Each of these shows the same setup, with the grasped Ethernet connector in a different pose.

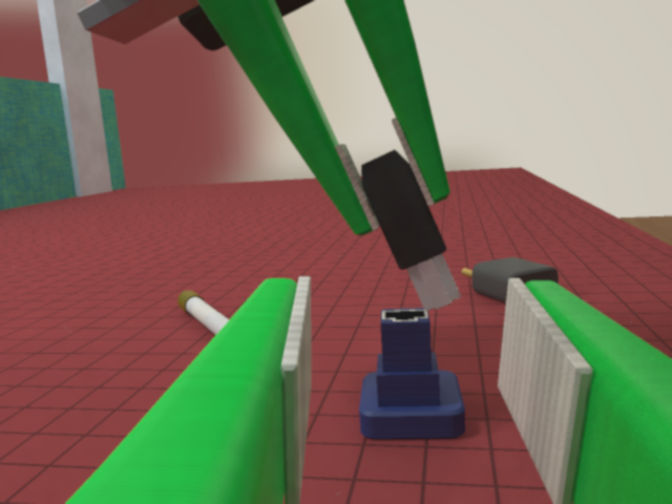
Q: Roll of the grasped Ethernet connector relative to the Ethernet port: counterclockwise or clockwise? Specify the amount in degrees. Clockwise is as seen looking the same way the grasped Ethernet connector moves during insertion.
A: 0°
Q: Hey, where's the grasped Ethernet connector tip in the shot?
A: (442, 301)

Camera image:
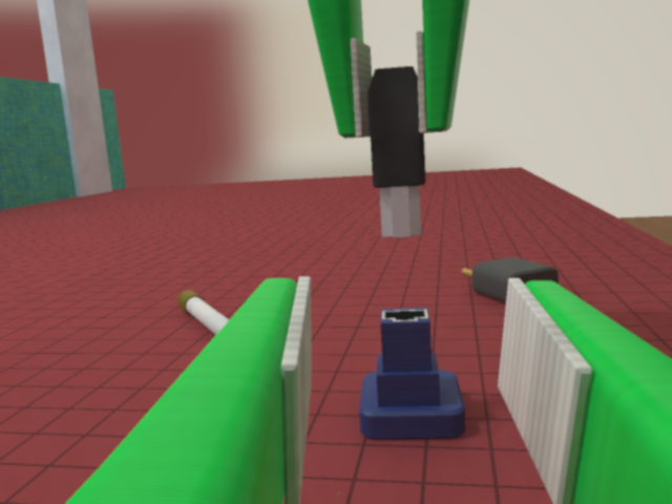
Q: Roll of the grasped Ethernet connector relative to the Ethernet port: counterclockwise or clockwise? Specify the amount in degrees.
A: 0°
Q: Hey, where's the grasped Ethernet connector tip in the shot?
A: (401, 234)

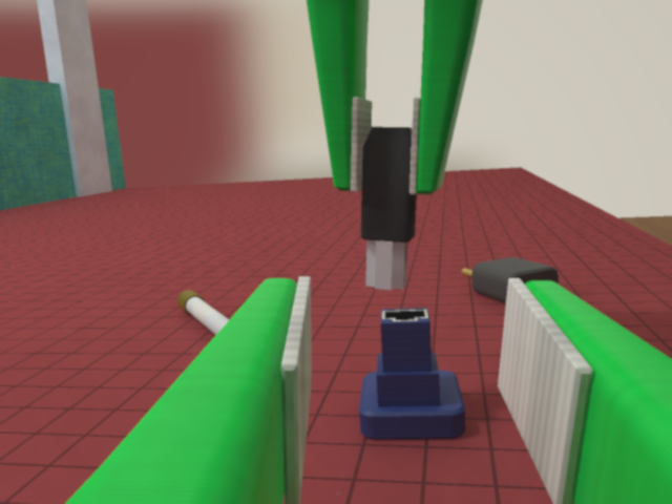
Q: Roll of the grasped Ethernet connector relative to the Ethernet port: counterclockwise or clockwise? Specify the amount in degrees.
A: clockwise, 11°
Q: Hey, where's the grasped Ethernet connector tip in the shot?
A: (386, 285)

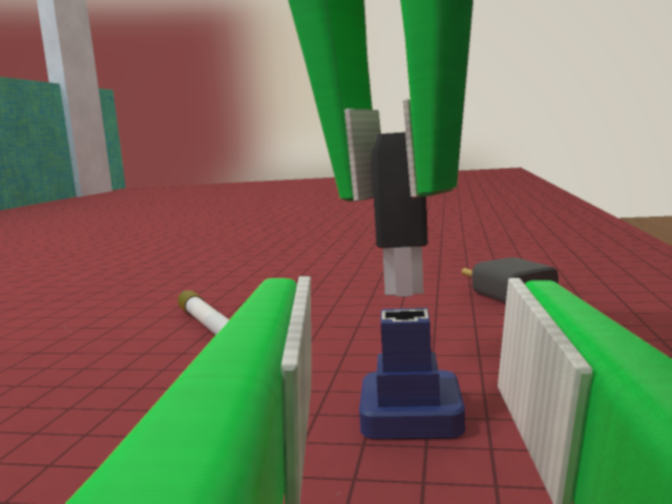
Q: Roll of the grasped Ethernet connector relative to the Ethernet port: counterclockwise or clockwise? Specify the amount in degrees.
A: 0°
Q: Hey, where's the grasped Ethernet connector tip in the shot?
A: (404, 292)

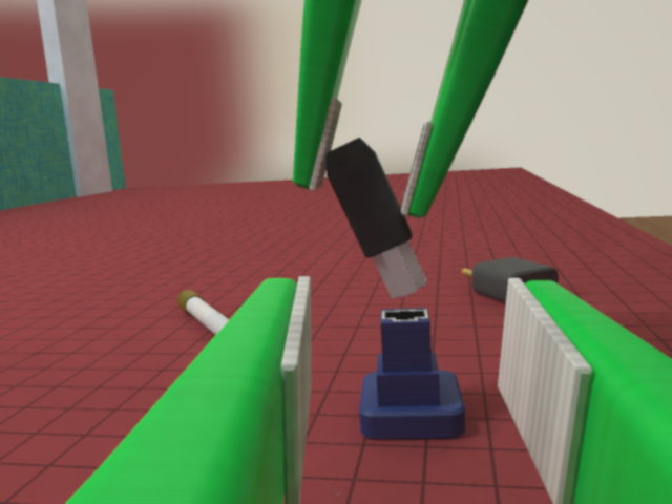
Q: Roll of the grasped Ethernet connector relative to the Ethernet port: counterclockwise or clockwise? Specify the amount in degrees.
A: 0°
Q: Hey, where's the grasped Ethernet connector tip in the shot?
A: (409, 289)
